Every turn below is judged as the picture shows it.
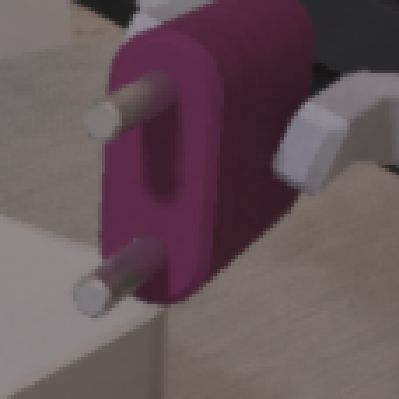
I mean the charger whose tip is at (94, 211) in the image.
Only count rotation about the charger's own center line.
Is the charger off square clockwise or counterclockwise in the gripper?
counterclockwise

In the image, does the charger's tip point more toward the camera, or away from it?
toward

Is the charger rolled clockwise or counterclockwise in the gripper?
counterclockwise
